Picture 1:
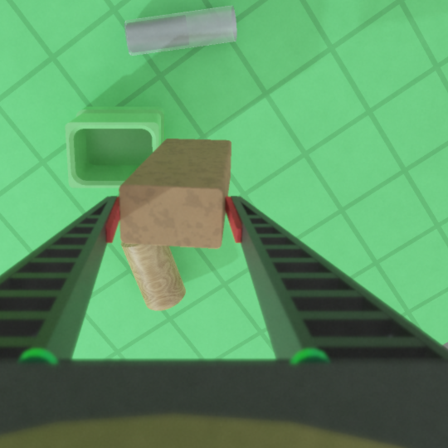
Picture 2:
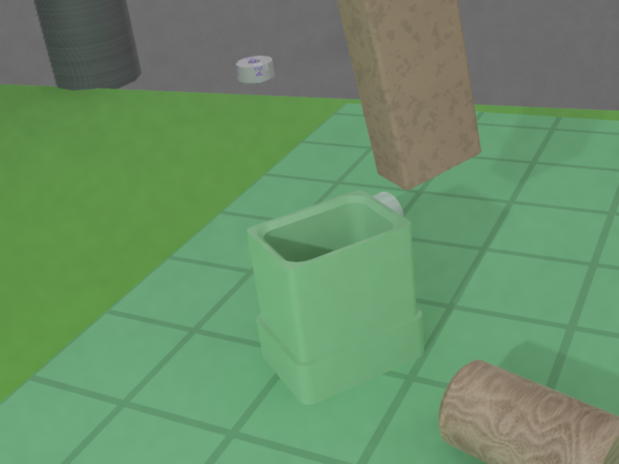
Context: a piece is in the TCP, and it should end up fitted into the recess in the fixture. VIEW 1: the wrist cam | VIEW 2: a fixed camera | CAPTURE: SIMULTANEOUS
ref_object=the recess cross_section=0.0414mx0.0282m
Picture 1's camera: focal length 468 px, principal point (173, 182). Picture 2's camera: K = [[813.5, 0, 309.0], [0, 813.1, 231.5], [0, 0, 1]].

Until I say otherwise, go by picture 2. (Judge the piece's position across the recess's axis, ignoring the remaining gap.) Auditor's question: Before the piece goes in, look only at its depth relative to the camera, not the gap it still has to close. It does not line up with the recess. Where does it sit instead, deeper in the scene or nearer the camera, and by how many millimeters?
Deeper in the scene, 23 mm
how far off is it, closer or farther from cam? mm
farther, 23 mm
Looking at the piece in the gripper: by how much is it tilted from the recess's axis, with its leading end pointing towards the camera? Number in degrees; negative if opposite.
-4
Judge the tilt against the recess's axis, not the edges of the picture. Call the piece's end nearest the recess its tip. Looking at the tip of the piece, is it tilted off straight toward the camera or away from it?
Away
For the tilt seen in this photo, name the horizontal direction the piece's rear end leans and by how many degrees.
Left, 8°
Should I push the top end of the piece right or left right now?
Right
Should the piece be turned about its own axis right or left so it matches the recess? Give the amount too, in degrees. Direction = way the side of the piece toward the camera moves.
0 degrees
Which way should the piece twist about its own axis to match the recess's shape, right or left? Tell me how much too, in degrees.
0 degrees
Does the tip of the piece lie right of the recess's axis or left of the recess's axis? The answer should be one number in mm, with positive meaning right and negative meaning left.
+38
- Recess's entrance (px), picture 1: (113, 155)
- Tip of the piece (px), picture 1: (197, 159)
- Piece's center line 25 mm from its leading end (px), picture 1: (192, 170)
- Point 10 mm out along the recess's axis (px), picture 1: (110, 160)
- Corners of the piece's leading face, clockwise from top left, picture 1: (164, 138), (231, 140), (230, 180), (164, 177)
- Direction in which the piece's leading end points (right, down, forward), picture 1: [0.15, -0.26, 0.95]
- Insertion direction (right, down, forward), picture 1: [0.00, -0.27, 0.96]
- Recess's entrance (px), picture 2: (327, 226)
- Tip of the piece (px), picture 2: (429, 162)
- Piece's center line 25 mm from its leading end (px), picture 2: (416, 100)
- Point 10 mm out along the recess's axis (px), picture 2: (324, 201)
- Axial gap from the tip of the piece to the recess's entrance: 11 mm
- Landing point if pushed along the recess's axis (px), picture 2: (430, 188)
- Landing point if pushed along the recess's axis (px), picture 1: (196, 154)
